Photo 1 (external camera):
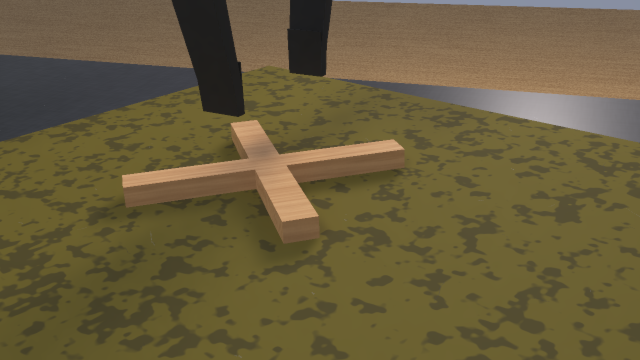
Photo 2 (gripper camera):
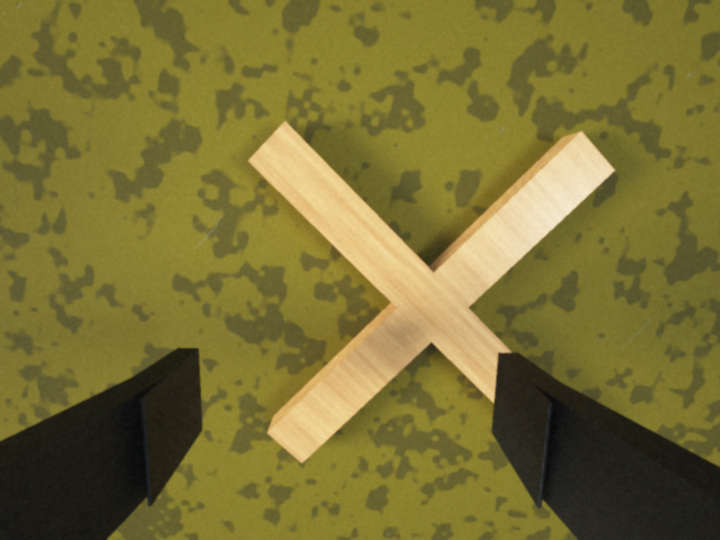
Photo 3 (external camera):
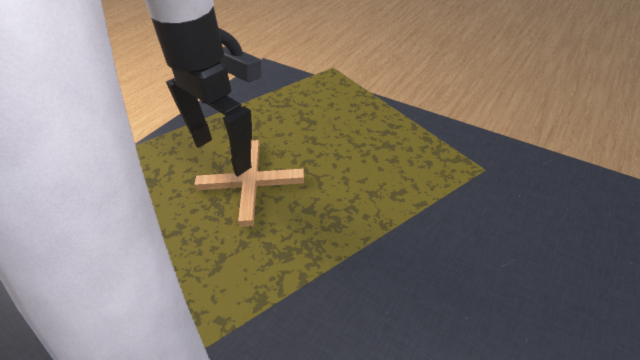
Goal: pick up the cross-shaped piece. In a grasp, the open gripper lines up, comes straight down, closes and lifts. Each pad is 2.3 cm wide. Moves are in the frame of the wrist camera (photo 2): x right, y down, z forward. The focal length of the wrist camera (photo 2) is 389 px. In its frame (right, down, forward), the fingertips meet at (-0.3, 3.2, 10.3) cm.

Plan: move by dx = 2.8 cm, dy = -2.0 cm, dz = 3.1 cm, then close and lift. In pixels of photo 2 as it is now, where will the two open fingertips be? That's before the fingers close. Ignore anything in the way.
(319, 303) and (543, 307)

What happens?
It's held firmly, and lifts cleanly.

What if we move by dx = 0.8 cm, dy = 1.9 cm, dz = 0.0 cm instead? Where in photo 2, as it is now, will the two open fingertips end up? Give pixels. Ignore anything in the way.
(231, 460) and (523, 462)
